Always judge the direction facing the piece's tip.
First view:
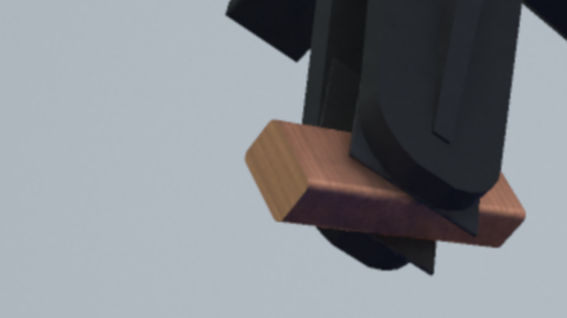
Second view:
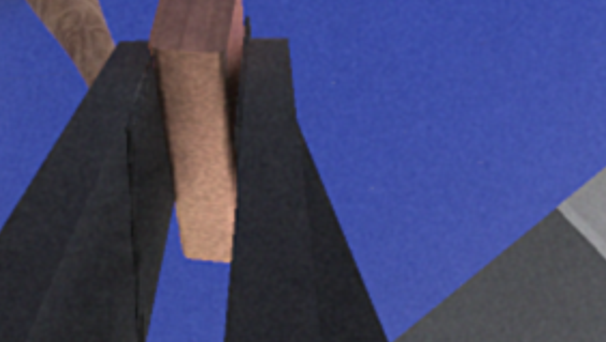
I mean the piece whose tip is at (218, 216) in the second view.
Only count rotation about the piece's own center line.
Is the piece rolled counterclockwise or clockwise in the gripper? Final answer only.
counterclockwise
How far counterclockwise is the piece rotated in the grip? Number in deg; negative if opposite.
7
